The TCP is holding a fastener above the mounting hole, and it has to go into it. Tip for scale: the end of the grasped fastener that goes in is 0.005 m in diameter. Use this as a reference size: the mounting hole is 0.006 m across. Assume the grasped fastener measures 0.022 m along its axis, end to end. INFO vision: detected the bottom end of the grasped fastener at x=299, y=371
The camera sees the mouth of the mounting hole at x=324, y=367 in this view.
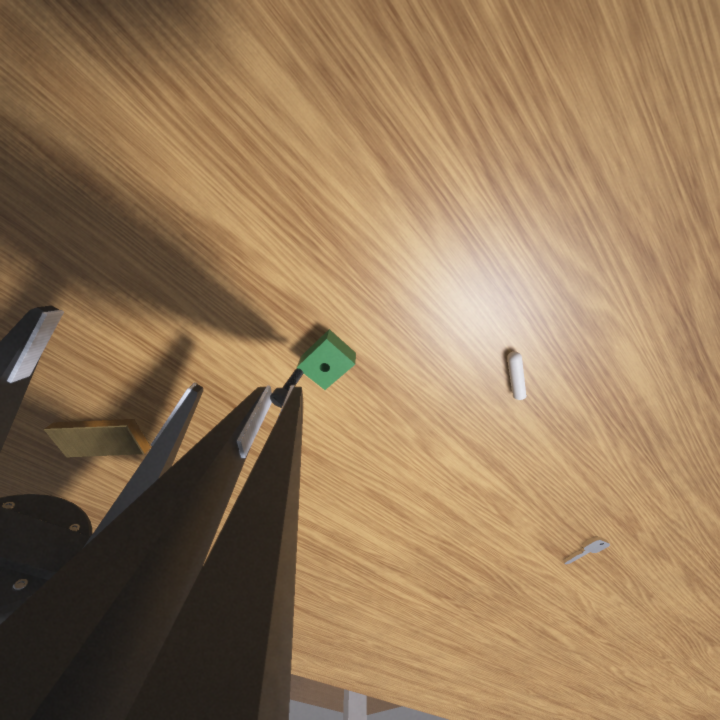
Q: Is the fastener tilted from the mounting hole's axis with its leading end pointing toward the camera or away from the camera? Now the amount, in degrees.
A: 14 deg toward

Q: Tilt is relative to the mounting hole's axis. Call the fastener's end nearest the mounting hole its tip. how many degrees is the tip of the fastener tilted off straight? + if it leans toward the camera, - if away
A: +14°

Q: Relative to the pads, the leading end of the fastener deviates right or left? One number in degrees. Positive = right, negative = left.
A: 15

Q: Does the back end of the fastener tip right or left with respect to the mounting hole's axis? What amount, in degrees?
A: 12 deg left

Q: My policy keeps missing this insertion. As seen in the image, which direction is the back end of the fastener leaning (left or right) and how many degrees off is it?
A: Left, 12 degrees
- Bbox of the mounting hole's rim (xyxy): [319, 363, 330, 372]
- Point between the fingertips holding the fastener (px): x=282, y=392
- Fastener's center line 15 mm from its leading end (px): x=285, y=390
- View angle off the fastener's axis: 49 deg
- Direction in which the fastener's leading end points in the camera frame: [0.26, -0.59, 0.76]
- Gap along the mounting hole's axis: 9 mm
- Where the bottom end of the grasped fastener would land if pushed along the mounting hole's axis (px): x=302, y=362
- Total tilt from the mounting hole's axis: 18 deg
